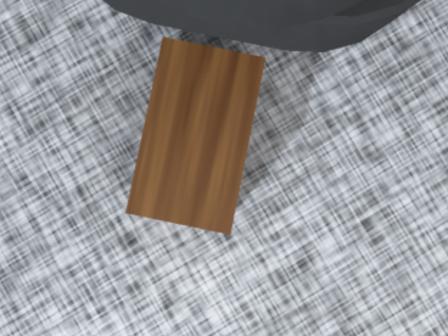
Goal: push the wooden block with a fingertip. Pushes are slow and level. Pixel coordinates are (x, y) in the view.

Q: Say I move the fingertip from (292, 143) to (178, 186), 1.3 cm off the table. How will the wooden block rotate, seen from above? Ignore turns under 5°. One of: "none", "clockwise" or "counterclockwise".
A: clockwise
